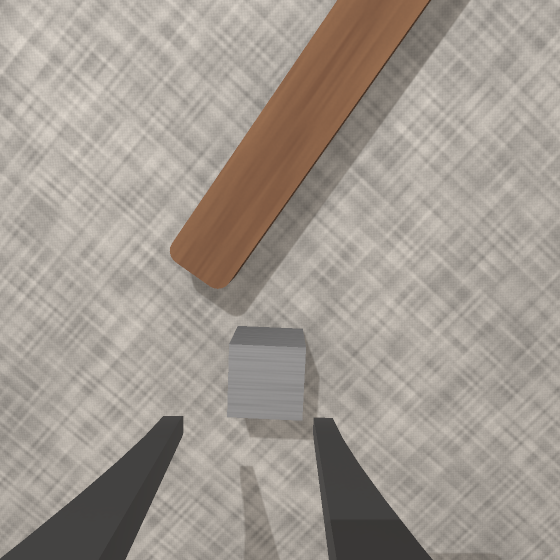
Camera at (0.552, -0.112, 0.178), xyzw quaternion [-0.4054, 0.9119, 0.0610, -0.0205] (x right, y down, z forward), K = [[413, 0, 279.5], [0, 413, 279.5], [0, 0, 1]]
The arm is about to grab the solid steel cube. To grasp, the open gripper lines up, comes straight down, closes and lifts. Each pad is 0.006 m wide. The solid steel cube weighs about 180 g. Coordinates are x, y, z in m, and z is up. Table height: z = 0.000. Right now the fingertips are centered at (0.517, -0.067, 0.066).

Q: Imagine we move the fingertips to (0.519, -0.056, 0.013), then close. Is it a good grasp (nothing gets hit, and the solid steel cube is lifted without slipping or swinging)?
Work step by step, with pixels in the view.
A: Open fingertips: (193, 376) and (281, 377)
Their height above the table: 0.013 m
Way in: a finger hits the solid steel cube at (292, 386).
Answer: No.

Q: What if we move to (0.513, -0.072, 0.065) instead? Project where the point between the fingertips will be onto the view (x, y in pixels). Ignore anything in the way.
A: (270, 422)

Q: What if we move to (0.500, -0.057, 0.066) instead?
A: (260, 487)
